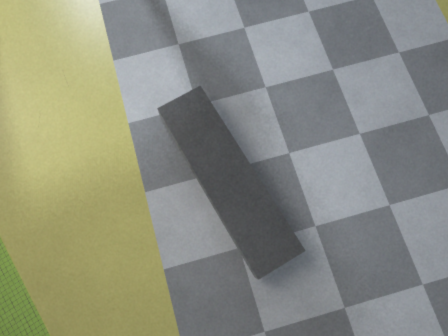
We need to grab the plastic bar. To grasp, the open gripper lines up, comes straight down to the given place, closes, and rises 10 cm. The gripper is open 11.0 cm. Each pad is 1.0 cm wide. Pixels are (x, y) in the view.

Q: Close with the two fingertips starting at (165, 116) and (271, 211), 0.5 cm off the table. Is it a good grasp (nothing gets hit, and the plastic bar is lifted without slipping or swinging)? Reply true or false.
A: false
